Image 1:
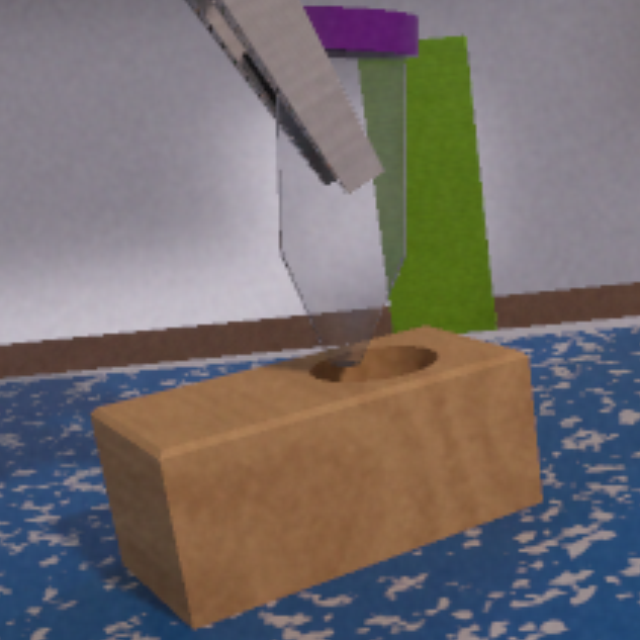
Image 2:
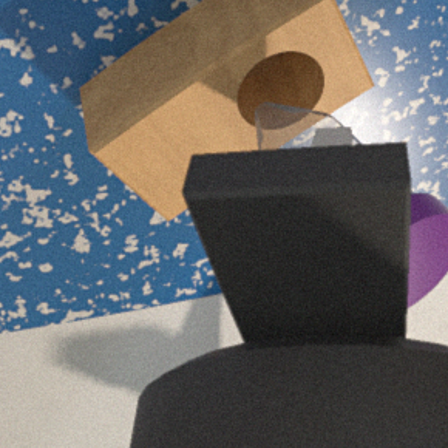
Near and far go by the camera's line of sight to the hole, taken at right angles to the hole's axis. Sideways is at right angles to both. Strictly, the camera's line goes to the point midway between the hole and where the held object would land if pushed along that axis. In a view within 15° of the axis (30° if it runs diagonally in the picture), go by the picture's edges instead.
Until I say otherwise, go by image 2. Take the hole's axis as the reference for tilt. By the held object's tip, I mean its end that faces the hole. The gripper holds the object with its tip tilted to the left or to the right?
The tip is tilted to the left.
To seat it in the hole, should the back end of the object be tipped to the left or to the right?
left
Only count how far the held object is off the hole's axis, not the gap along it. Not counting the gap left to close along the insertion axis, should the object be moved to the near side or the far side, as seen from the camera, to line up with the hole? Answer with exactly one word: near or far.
near
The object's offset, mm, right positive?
-6.5 mm
